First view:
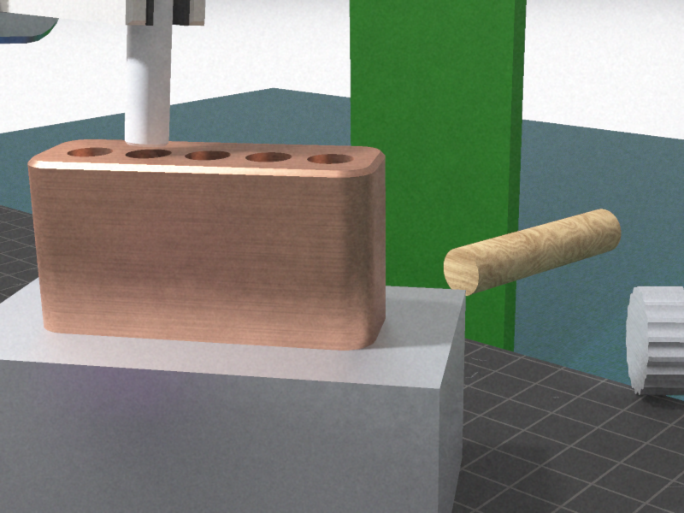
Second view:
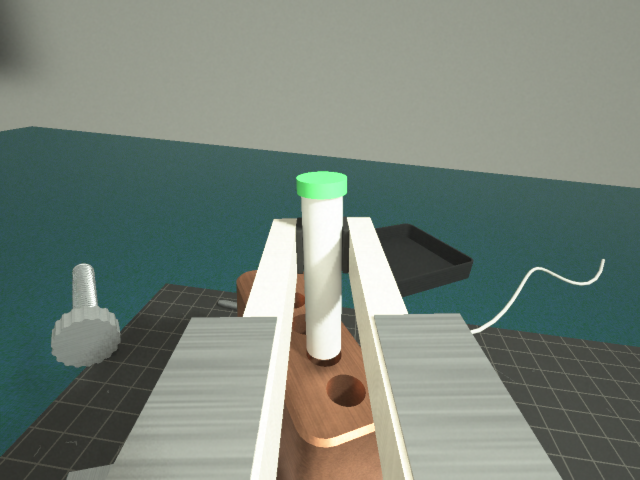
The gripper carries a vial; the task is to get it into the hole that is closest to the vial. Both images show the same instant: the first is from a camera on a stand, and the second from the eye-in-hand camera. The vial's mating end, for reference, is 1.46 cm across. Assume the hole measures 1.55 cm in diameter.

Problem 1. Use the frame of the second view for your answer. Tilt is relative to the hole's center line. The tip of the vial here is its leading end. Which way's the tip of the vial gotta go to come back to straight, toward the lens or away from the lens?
Away
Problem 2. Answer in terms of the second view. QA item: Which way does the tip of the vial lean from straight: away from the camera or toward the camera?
The tip leans 2° toward the camera.
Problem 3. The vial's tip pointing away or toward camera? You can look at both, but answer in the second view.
toward
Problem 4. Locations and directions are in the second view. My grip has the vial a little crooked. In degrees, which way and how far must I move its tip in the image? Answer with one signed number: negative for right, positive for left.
5°
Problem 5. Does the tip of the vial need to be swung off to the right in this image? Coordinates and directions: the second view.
No.
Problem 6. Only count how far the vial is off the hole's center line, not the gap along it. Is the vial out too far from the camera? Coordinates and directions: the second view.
No
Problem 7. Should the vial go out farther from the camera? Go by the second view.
Yes
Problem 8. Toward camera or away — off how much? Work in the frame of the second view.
1 mm toward the camera.
